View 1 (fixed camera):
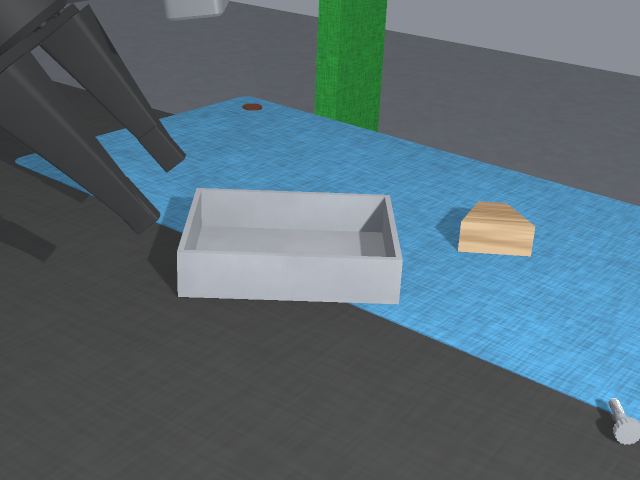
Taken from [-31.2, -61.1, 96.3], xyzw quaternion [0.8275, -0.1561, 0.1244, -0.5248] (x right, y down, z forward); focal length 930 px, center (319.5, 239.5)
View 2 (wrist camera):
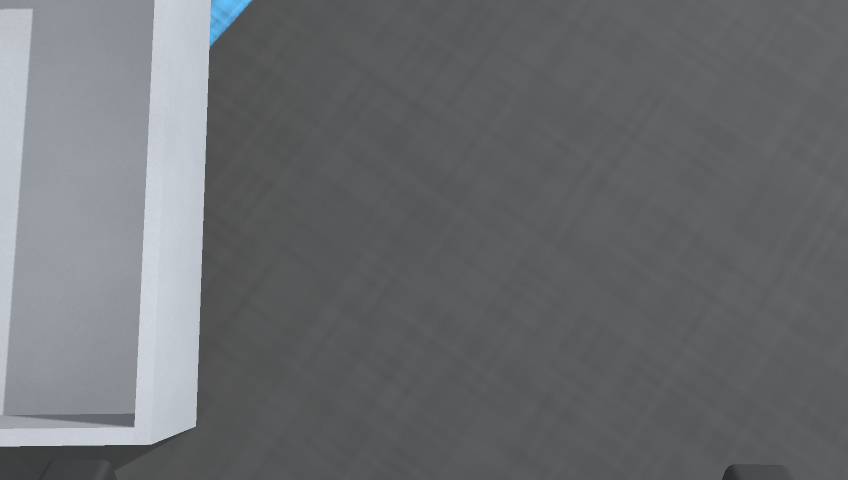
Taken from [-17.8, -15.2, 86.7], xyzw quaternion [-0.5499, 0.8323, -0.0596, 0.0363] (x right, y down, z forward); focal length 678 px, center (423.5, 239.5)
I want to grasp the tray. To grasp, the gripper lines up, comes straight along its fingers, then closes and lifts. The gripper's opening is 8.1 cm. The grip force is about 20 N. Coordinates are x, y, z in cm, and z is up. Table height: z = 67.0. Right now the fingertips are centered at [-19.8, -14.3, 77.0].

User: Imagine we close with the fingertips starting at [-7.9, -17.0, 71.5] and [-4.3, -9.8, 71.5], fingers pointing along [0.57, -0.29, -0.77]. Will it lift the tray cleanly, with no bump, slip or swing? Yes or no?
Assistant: No
